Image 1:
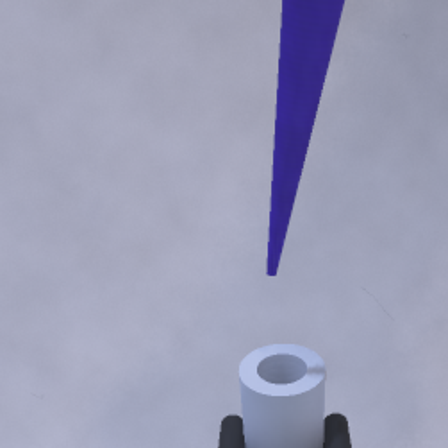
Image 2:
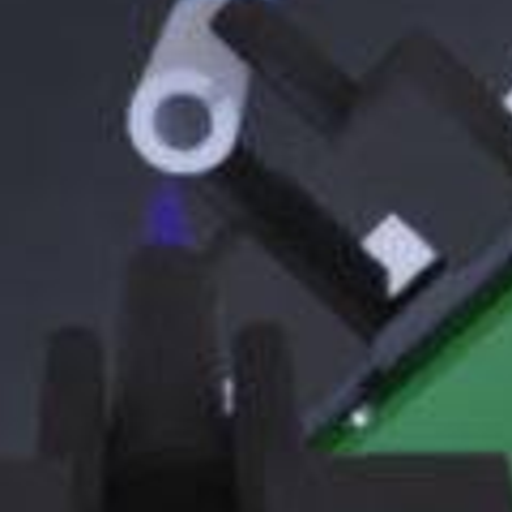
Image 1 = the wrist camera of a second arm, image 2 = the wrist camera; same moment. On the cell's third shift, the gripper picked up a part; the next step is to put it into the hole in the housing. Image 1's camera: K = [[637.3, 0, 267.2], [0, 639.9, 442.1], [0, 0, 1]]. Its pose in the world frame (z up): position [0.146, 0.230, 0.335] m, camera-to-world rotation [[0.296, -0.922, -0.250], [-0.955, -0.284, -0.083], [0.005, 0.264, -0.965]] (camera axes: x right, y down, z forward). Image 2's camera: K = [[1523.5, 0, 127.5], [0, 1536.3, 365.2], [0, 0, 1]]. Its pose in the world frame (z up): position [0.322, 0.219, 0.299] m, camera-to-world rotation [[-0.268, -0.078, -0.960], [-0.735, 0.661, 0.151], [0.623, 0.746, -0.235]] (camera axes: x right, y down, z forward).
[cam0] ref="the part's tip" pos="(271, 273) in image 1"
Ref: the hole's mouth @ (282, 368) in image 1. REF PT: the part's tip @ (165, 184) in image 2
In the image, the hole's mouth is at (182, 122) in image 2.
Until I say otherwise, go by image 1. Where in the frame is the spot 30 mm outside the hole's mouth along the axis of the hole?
(276, 179)
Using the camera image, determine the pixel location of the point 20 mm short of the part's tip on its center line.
(294, 124)
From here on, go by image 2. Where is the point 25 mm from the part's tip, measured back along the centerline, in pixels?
(166, 251)
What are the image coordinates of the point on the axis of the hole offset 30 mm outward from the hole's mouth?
(150, 214)
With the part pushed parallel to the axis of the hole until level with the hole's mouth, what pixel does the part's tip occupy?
(183, 133)
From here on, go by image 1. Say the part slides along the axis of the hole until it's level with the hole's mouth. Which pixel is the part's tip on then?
(275, 372)
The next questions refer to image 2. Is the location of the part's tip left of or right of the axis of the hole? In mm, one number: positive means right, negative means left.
0.5
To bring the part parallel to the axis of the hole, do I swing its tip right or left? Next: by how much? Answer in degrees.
5° right
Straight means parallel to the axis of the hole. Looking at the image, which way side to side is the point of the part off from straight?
Left
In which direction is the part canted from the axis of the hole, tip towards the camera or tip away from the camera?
away
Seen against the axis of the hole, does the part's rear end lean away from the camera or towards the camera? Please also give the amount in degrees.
8° towards
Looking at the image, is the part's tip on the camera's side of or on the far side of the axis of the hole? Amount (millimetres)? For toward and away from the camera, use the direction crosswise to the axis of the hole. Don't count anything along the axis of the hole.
1.4 mm to the far side
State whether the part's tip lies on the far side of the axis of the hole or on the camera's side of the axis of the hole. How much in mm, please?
1.4 mm to the far side
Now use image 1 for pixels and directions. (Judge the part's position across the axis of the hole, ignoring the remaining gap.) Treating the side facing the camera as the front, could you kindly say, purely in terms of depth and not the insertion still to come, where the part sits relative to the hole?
In front of it
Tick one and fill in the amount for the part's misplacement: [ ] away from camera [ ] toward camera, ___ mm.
Toward camera, 1.0 mm
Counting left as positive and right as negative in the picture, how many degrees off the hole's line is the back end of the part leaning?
-10°
